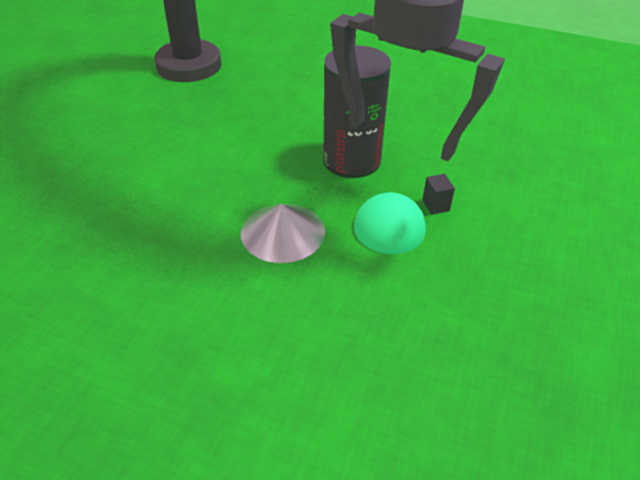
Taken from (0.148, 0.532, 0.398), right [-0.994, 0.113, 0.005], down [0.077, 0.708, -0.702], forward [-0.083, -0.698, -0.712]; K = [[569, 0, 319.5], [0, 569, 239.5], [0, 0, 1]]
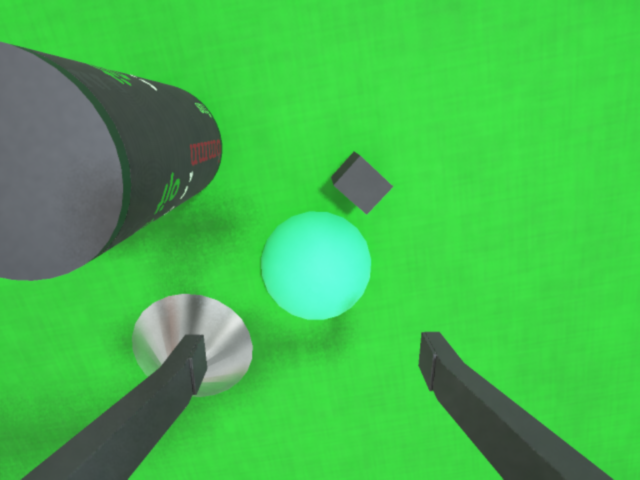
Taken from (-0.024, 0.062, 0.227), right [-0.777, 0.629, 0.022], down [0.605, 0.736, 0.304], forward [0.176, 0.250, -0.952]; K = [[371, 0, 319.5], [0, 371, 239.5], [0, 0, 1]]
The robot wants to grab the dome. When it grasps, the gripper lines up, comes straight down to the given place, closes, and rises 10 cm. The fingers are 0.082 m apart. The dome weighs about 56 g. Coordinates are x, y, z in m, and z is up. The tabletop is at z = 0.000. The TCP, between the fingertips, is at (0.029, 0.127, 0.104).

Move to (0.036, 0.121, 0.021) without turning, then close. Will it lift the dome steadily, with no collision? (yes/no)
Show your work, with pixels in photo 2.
Open fingertips: (227, 269) and (365, 268)
Their height above the table: 0.021 m
Way in: clear.
The fingers overlap it by 0.014 m from their tips.
They meet a corner or a slope.
That's too steep for friction to hold.
Answer: no

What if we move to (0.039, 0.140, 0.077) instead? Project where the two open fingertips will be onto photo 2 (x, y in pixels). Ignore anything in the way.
(226, 347) and (401, 345)

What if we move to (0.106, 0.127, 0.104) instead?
(72, 453) and (268, 450)

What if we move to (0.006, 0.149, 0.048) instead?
(295, 293) and (449, 291)

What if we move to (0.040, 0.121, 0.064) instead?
(202, 307) and (371, 305)

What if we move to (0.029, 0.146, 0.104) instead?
(240, 384) and (446, 380)

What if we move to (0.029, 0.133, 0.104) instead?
(216, 361) and (427, 358)

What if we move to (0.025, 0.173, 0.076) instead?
(293, 376) and (462, 373)
